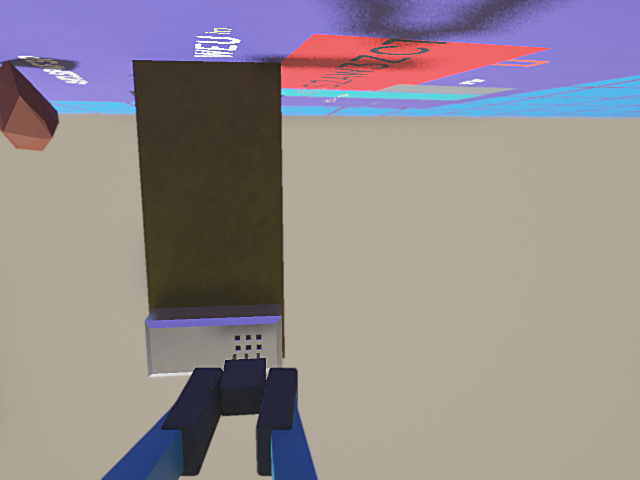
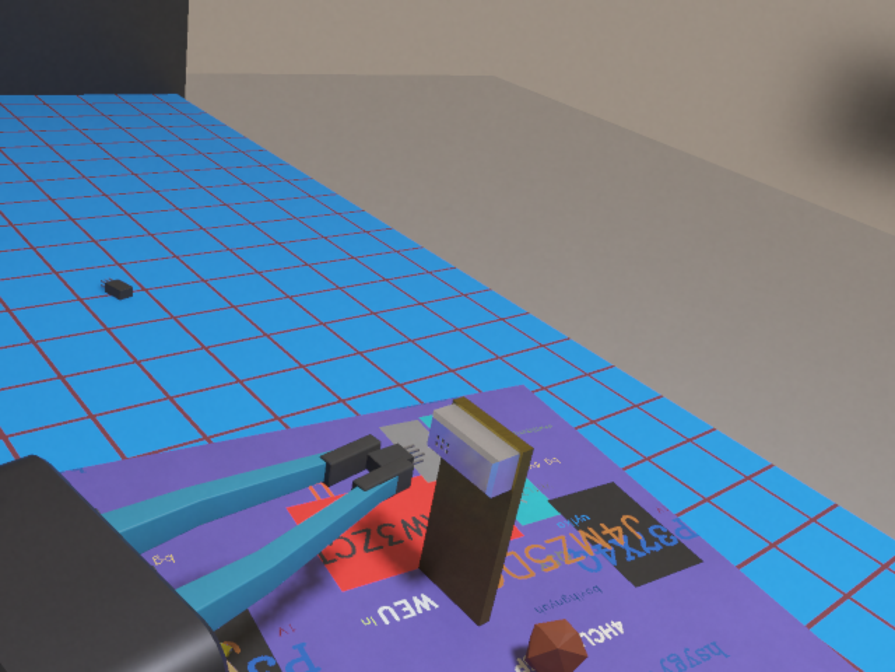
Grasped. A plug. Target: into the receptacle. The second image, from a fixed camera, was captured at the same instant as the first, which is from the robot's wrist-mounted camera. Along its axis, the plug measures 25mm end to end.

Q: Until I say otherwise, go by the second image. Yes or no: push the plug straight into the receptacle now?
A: Yes. It's lined up and straight, so slide it straight in.
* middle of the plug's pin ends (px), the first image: (246, 360)
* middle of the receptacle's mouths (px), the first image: (248, 342)
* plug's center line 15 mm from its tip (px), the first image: (245, 383)
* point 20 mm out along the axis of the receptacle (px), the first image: (246, 369)
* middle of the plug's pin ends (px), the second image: (418, 452)
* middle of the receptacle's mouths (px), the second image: (442, 444)
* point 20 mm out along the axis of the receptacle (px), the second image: (407, 456)
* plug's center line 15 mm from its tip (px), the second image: (391, 462)
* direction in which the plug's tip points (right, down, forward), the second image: [0.74, -0.18, 0.65]
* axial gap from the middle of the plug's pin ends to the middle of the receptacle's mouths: 14 mm
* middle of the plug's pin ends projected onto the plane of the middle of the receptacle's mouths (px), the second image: (442, 444)
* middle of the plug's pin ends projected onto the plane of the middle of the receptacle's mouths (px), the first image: (247, 342)
